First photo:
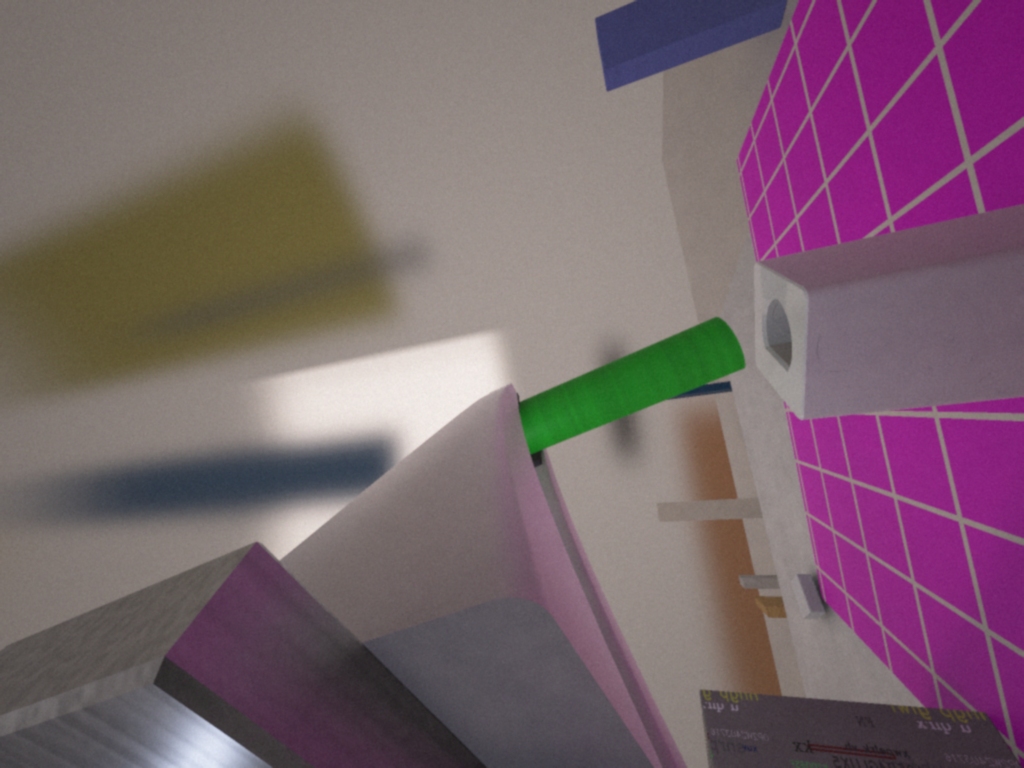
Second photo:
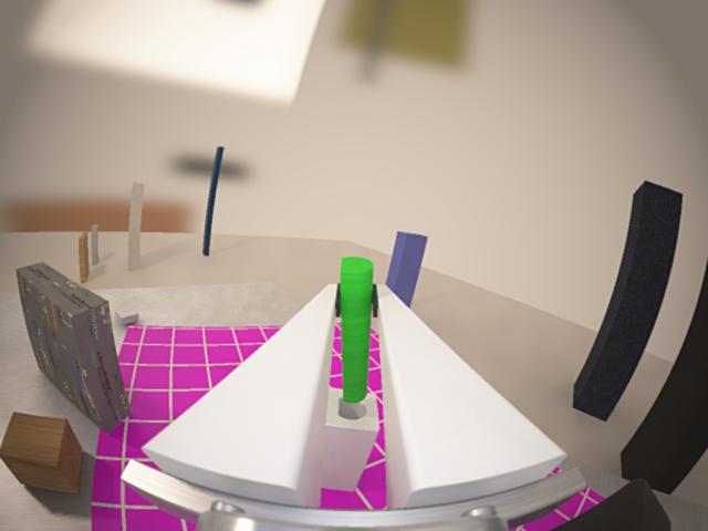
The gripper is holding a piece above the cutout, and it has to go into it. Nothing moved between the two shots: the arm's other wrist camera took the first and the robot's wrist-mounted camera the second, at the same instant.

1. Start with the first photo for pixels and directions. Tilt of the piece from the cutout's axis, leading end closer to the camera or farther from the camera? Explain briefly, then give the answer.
If it were straight, the piece would be seen about 78° from end-on
It's seen about 73° from end-on
Its rear end leans 78 - 73 = 5° closer to the camera, so its leading end points farther from the camera
Final answer: Farther

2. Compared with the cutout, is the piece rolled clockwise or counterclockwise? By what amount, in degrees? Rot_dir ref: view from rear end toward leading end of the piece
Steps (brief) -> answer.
Across its leading end, its midline runs from [721, 323] to [733, 364]
Matched to the cutout, that would run from [721, 323] to [733, 364]
So it's rolled about 0°
Final answer: 0°

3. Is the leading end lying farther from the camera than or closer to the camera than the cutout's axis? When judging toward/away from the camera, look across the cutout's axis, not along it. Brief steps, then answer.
The first photo: leading end at [727, 344], cutout at [775, 336]
The second photo: leading end at [352, 392], cutout at [349, 407]
Let g be the gap along the axis, d the offset away from the first photo's camera, and s the offset downward in the first photo
s ≈ 0.2 mm
In the first photo it looks 10.6 mm out along the axis: 0.96 g + 0.29 d = 10.6
In the second photo it looks -0.9 mm across the axis (right is positive): -0.55 d - 0.83 s = -0.9
Solving: g = 10.6 mm, d = 1.3 mm
Final answer: Farther

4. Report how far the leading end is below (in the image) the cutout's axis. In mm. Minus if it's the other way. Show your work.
Leading end at [727, 344], cutout at [775, 336]
Gap along the axis ≈ 10.7 mm
Pushed straight in, it lands at [773, 337]
Its miss has a component of 0.8 px down in the image
Scale that way ≈ 3.93 px/mm
Offset = 0.8 / 3.93 = 0.2 mm
Final answer: 0.2

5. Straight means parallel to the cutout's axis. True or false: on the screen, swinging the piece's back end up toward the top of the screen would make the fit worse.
False

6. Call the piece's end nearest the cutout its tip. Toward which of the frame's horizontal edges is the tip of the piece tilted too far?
Toward the top edge
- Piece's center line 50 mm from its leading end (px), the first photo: [554, 416]
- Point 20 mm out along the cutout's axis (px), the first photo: [690, 349]
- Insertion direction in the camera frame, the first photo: [0.94, -0.15, -0.30]
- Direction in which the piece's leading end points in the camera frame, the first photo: [0.90, -0.40, -0.19]
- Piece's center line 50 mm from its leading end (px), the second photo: [352, 317]
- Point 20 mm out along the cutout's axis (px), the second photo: [357, 380]
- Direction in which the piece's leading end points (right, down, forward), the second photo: [-0.01, 0.91, 0.41]
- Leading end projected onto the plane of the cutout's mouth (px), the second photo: [348, 406]

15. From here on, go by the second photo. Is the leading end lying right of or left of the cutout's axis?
Left
